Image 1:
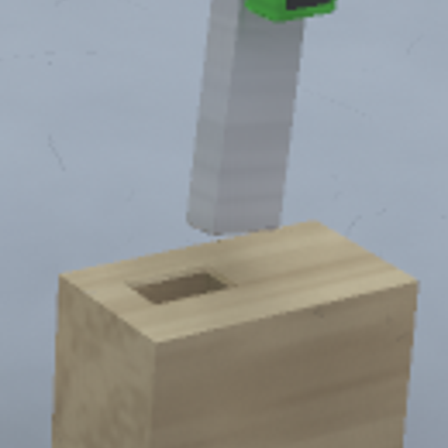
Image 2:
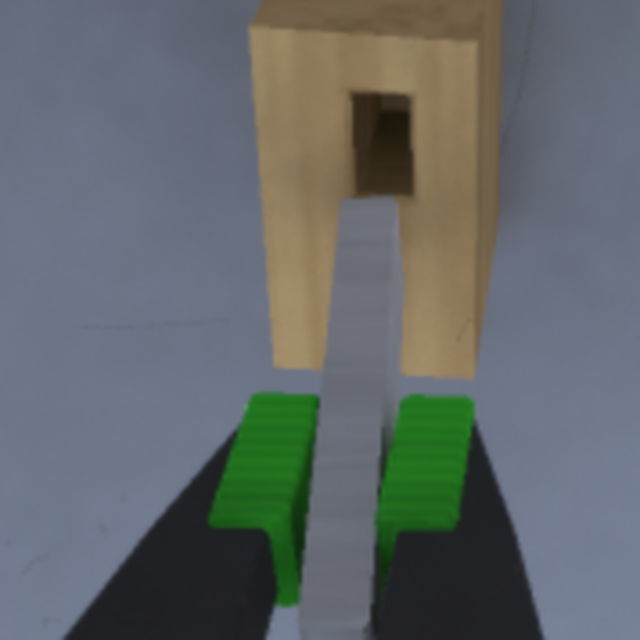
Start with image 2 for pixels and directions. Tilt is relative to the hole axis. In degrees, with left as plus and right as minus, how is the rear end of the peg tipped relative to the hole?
-7°
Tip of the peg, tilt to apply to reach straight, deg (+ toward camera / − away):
-5°
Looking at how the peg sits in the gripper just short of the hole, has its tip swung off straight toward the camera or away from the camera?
Its tip has swung 5° toward the camera.
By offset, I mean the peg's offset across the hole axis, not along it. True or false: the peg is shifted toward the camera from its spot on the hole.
False
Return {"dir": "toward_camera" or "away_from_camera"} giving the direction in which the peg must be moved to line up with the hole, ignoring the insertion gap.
{"dir": "toward_camera"}
